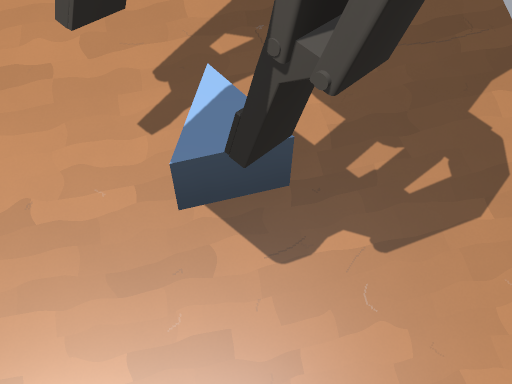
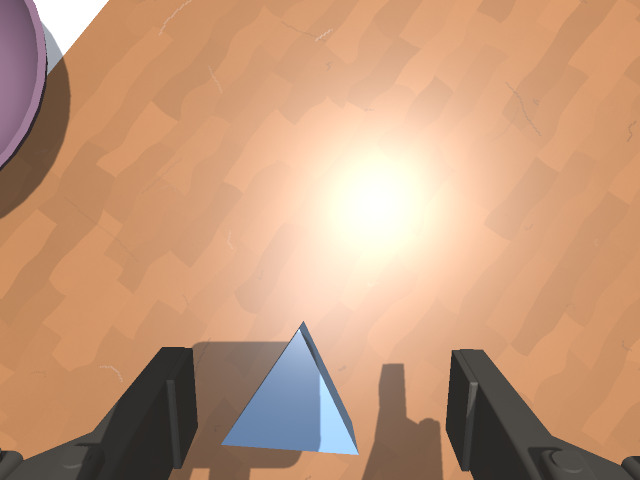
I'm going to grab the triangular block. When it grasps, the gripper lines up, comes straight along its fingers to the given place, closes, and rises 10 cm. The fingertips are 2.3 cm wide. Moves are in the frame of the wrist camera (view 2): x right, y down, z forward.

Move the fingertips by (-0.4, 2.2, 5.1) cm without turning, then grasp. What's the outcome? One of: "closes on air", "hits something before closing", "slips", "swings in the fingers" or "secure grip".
secure grip

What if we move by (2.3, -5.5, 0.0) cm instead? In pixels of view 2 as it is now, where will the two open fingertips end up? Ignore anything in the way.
(282, 177) and (535, 179)

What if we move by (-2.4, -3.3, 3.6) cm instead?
(154, 257) and (349, 258)
